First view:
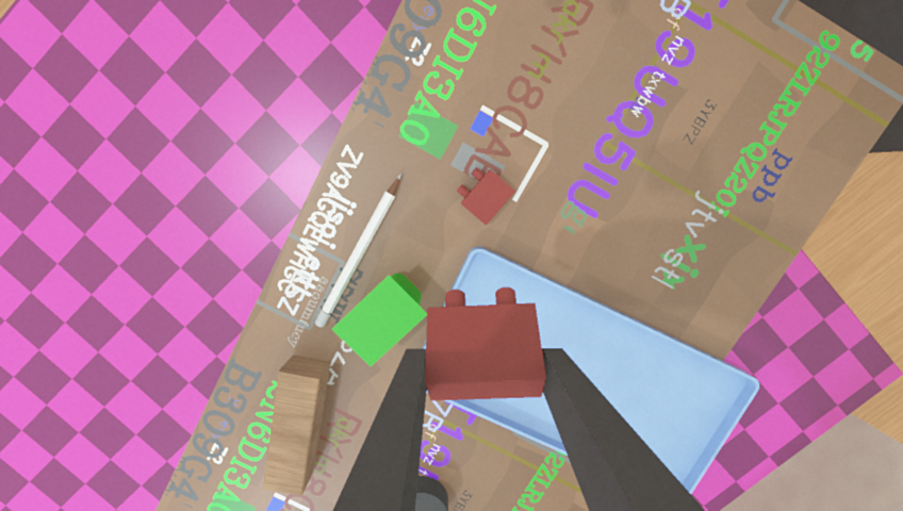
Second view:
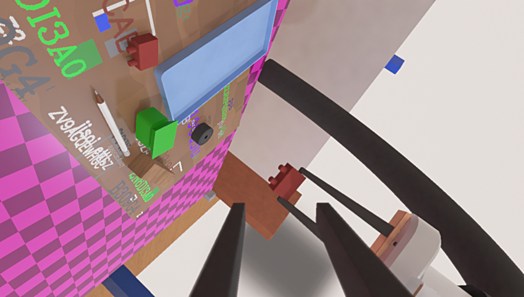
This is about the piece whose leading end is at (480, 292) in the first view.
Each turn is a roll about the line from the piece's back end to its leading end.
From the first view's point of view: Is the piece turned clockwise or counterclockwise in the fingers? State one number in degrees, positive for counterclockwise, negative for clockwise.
4
